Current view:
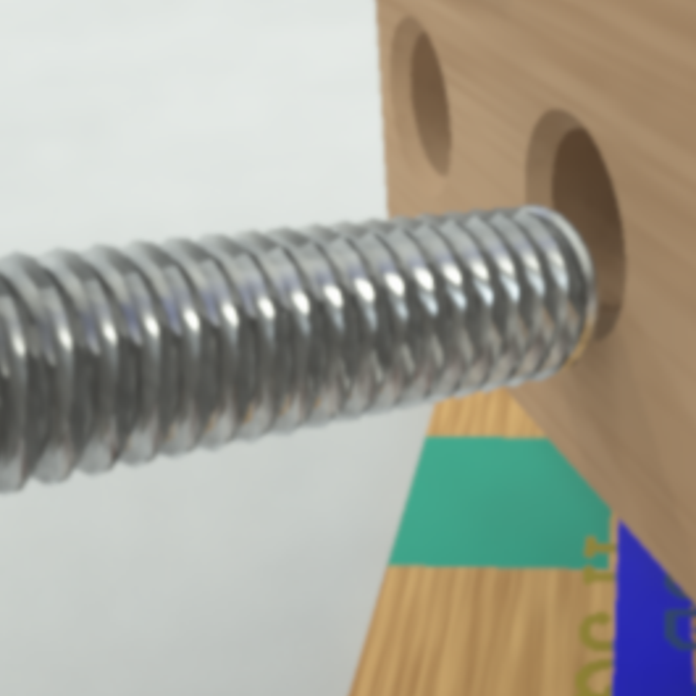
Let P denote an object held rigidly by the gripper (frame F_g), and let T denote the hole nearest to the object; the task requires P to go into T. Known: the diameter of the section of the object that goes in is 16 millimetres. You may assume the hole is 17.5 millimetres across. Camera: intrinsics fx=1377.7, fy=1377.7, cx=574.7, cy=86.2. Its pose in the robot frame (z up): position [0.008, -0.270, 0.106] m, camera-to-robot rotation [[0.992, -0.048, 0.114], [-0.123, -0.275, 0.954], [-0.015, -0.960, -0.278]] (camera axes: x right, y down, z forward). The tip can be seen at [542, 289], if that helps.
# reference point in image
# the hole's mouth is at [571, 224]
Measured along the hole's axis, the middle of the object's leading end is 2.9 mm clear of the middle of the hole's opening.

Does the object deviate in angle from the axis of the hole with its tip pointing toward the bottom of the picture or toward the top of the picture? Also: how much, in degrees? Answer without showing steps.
Down, 3°

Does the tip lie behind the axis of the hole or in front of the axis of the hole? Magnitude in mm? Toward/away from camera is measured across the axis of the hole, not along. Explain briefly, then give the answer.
Tip at [542, 289], hole at [571, 224]
Gap along the axis ≈ 2.9 mm
Pushed straight in, it lands at [571, 283]
Its miss has a component of 12.1 px away from the viewer
Scale that way ≈ 4.23 px/mm
Offset = 12.1 / 4.23 = 2.9 mm
Answer: Behind, 2.9 mm

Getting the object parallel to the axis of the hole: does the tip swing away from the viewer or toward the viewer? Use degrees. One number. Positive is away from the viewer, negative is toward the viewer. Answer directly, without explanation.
-22

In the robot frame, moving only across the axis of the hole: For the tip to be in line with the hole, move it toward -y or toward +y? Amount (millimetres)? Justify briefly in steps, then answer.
Move toward the bottom of the picture ≈ -5.3 mm, along [0.14, -0.40, -0.90]
Move away from the viewer ≈ -2.9 mm, along [-0.29, 0.86, -0.43]
y: -5.3 × -0.4 + -2.9 × 0.86 = -0.4 mm
Answer: -y, 0.4 mm

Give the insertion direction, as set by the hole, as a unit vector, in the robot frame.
[0.95, 0.32, 0.00]

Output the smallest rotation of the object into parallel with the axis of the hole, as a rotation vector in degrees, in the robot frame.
[4, -11, -19]

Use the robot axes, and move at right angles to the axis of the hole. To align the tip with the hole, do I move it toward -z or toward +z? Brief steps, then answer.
Move toward the bottom of the picture ≈ -5.3 mm, along [0.14, -0.40, -0.90]
Move away from the viewer ≈ -2.9 mm, along [-0.29, 0.86, -0.43]
z: -5.3 × -0.9 + -2.9 × -0.43 = 6.0 mm
Answer: +z

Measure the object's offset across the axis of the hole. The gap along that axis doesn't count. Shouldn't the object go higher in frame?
Yes

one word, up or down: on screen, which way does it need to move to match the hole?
up

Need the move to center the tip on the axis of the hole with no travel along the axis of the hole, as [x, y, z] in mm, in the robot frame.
[0.1, -0.3, 6.0]

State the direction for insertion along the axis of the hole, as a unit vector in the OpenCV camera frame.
[0.90, -0.13, 0.41]

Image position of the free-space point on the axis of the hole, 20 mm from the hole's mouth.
[360, 265]

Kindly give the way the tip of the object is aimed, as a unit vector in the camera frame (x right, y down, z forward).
[0.70, 0.00, 0.72]

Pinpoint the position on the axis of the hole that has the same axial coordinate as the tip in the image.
[542, 230]
